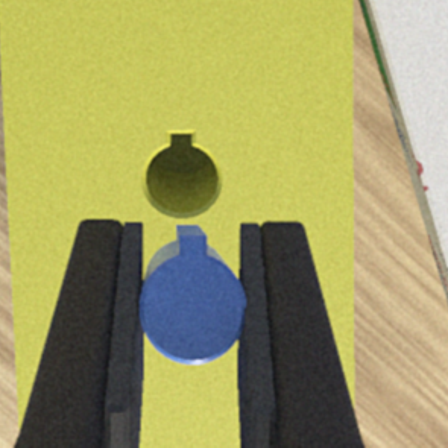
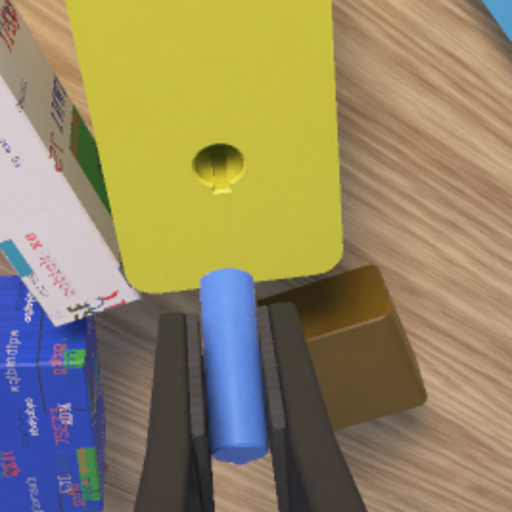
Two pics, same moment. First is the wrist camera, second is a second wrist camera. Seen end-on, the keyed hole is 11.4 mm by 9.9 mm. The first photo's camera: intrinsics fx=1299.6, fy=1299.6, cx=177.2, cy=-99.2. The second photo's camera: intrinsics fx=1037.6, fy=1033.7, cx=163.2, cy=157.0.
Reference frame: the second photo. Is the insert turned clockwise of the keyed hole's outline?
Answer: Yes.

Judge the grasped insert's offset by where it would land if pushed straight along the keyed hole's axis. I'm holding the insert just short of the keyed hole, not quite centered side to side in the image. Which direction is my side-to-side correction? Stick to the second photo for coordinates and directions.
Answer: Rightward.

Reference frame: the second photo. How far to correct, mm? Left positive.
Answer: -1.0 mm

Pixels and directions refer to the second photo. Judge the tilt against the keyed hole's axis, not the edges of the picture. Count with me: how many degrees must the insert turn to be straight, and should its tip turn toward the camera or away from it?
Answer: 21 degrees, away from the camera.

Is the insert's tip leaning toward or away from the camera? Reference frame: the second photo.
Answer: It's leaning toward the camera.

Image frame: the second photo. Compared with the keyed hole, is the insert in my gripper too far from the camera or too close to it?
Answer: It's too far from the camera.
